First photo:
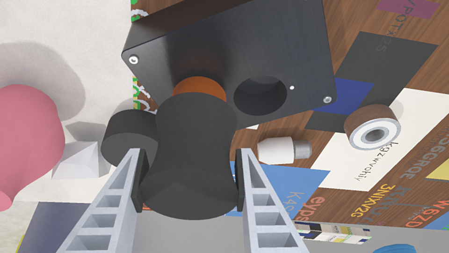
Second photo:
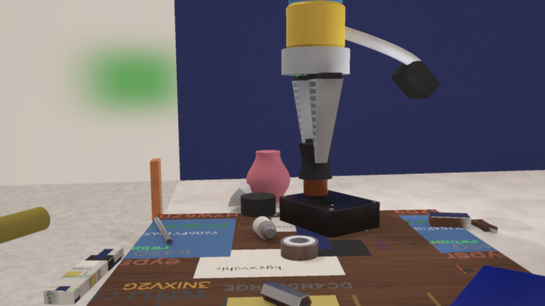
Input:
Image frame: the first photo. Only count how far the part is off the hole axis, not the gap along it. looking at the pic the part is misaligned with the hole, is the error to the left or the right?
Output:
to the left
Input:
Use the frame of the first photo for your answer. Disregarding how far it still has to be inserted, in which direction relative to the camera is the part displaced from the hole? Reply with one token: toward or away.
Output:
toward
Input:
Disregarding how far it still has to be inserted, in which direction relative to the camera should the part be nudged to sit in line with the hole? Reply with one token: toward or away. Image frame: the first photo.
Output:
away
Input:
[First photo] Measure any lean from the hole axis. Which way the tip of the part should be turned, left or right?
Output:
It should be turned to the left.
